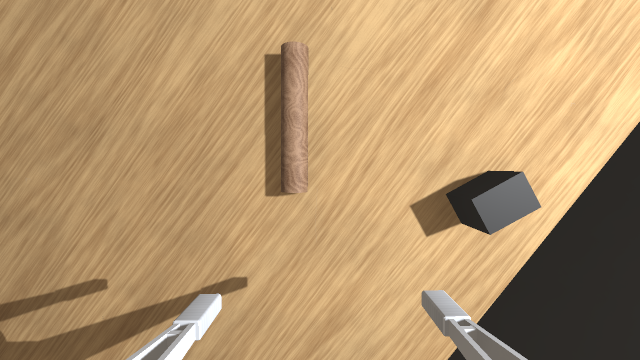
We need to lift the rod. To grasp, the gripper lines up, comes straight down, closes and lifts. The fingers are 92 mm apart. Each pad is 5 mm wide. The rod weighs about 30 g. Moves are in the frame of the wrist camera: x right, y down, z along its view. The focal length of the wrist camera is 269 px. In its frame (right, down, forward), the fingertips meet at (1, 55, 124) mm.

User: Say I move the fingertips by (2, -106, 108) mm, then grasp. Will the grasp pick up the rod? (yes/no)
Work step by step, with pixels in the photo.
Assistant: Open fingertips: (269, 122) and (376, 120)
Their height above the table: 7 mm
Way in: clear.
The fingers overlap it by 16 mm from their tips.
Width at the pads: 22 mm
Once gripped, the pads press on it head-on.
Weight: about 30 g
Center of mass: (294, 120), 1 mm horizontally from the middle of where it's gripped
The pads can hold that.
Answer: yes

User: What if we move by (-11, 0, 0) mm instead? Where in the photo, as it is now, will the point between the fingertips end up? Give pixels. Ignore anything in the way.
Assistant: (297, 299)

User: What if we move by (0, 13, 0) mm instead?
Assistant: (321, 328)

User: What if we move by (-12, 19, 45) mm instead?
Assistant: (302, 298)

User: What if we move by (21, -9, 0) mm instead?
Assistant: (367, 281)
